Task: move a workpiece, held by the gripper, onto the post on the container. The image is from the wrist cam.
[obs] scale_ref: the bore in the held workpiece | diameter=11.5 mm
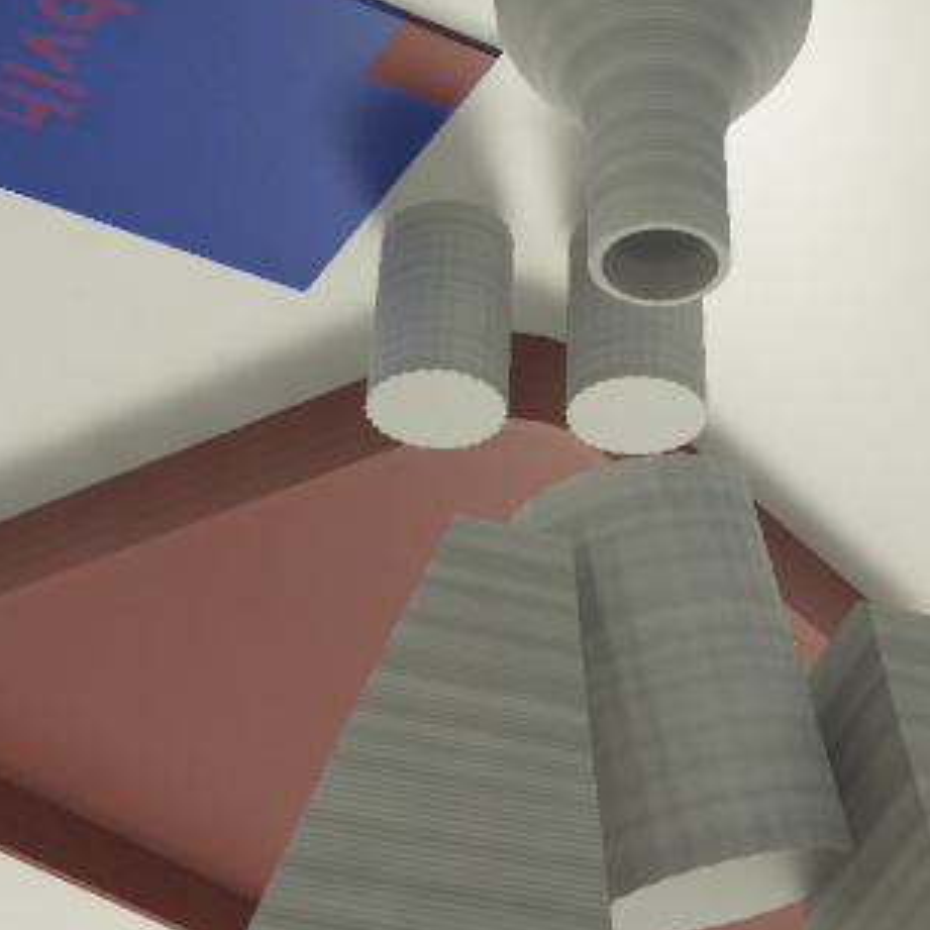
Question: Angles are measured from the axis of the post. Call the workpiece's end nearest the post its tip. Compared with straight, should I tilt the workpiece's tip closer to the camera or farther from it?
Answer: Farther from the camera.
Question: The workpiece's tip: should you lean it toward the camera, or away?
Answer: away
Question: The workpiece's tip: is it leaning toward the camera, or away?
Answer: toward
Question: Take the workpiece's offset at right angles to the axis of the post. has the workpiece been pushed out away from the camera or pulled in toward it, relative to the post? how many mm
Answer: pulled in toward the camera, 8.2 mm
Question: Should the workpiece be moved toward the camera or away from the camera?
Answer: away from the camera
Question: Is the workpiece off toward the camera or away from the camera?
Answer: toward the camera
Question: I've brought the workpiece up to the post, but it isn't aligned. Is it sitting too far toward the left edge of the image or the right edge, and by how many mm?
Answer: The left edge, 2.6 mm
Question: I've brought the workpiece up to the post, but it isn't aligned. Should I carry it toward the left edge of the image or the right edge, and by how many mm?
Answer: The right edge, 2.6 mm
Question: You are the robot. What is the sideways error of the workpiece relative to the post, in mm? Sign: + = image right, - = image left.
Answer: -2.6 mm
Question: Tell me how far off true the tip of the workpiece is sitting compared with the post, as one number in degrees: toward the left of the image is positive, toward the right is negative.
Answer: 13°
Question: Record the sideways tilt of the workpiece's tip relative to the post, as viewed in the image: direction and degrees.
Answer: Left, 13°
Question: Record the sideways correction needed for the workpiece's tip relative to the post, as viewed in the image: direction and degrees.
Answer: Right, 13°
